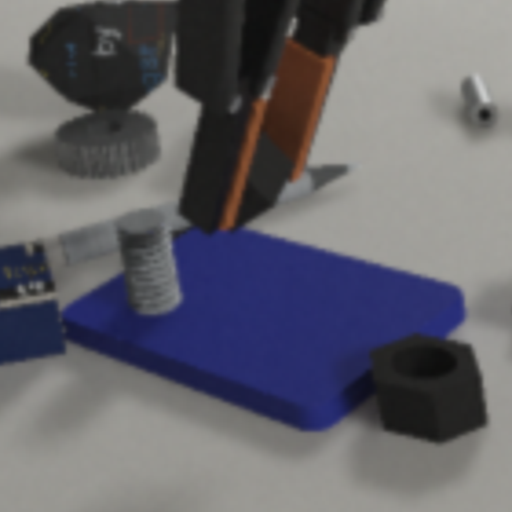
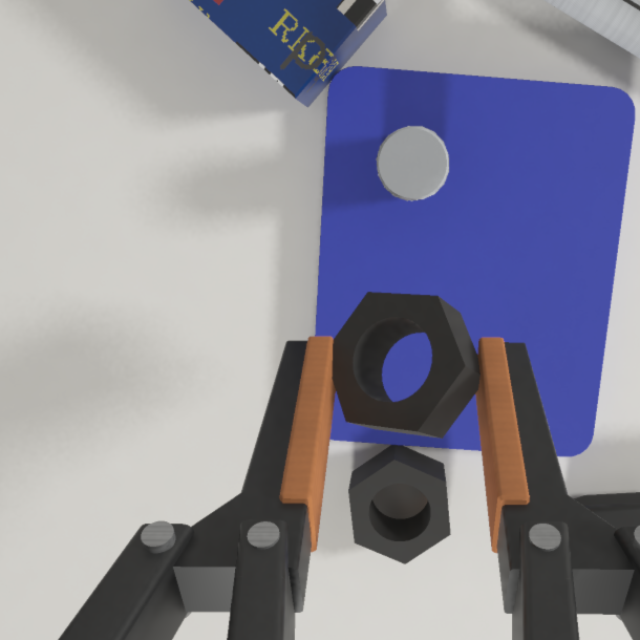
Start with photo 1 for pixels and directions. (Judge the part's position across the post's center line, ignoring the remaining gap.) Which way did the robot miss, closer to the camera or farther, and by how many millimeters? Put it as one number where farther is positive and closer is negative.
-25 mm
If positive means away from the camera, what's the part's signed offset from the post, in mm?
-25 mm
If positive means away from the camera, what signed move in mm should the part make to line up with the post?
+25 mm
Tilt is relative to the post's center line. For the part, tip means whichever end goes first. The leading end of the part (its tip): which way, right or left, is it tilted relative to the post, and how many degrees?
Right, 33°
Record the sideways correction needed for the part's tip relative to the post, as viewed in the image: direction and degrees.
Left, 33°
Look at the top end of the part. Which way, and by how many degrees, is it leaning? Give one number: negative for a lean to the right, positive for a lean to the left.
+33°
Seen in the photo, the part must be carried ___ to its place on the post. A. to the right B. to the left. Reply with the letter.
B
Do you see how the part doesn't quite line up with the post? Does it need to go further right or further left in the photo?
It needs to go further left.
